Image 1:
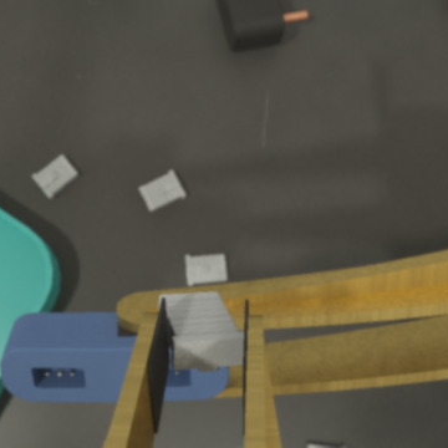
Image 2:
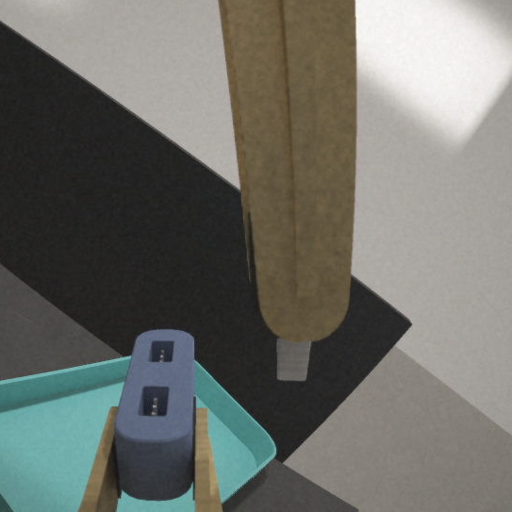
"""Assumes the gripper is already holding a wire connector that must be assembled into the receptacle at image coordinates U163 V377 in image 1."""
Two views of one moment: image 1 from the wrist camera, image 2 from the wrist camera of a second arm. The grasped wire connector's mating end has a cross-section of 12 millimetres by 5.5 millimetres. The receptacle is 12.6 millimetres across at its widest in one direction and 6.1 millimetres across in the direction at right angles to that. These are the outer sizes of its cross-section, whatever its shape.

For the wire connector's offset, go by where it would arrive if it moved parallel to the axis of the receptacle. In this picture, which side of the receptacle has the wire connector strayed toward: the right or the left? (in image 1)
It has strayed toward the right.

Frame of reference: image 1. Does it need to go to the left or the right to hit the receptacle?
left

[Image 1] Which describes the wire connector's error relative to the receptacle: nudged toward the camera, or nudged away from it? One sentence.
It's nudged toward the camera.

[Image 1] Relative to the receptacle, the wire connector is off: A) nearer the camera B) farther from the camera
A

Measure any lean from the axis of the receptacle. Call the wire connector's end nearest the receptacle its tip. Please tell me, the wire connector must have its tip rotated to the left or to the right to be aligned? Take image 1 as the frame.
To the right.

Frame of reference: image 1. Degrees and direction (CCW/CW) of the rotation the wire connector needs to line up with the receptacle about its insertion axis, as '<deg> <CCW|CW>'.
6 CCW

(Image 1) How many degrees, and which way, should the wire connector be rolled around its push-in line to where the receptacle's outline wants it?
6° counterclockwise.

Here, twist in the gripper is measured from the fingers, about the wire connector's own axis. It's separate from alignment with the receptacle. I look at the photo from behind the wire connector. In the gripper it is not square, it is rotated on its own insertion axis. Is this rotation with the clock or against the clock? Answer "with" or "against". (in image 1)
with

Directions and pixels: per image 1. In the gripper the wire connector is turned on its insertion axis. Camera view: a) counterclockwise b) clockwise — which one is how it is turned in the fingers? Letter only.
b

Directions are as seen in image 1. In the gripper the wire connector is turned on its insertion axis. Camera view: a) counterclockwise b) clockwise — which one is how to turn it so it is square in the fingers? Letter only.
a
